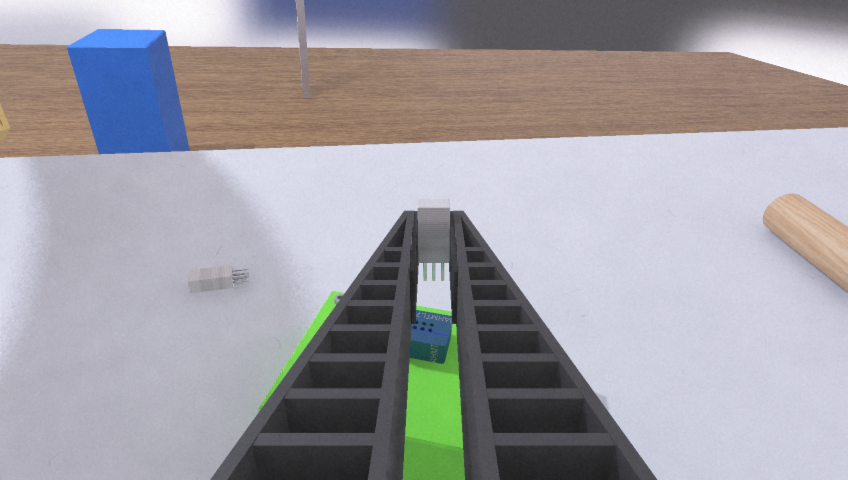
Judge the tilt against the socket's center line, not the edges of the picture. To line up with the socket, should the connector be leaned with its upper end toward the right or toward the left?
Its upper end should be leaned toward the right.
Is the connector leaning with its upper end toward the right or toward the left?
Its upper end is leaning toward the left.
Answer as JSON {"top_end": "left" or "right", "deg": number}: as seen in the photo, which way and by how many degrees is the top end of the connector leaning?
{"top_end": "left", "deg": 3.5}
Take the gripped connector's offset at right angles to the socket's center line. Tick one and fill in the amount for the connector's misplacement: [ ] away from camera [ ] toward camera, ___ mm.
Toward camera, 4 mm
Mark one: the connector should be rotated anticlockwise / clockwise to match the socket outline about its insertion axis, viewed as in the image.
clockwise
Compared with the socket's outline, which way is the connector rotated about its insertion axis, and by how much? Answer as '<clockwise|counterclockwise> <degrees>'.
counterclockwise 11.2
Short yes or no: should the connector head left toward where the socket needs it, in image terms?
Yes
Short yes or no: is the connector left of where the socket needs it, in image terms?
No
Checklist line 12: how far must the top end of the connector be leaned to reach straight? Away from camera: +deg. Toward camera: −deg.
-4.3°
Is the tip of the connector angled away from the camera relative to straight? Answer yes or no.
no
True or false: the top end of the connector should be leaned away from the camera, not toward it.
False
